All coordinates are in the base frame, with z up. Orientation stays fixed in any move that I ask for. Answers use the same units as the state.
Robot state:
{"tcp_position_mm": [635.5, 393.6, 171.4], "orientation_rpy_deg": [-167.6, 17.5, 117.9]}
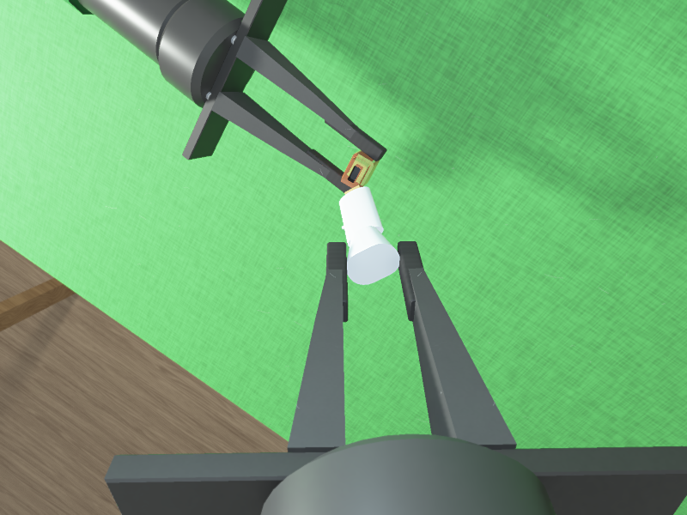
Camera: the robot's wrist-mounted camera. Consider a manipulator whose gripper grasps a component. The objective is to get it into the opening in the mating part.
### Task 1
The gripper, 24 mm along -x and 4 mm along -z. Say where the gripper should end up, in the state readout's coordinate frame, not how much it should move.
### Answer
[611.5, 393.6, 167.4]
